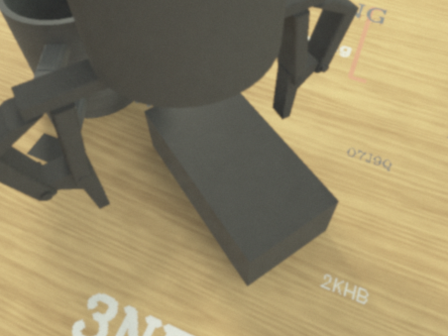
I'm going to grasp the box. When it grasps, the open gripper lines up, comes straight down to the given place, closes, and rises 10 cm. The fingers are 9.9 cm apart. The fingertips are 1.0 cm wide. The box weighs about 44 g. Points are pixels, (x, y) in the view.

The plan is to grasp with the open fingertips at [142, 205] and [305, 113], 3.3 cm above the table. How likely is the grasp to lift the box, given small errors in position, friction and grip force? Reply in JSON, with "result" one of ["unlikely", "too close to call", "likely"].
{"result": "too close to call"}
